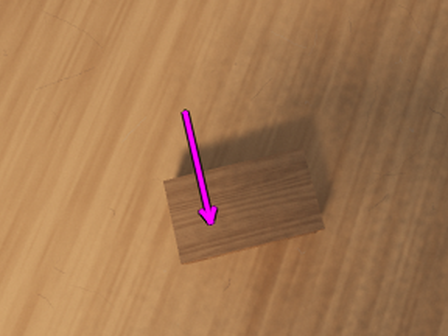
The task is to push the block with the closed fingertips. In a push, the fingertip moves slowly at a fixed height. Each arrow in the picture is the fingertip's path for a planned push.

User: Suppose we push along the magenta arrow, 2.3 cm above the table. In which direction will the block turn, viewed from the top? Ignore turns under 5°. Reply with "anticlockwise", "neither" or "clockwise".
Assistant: anticlockwise
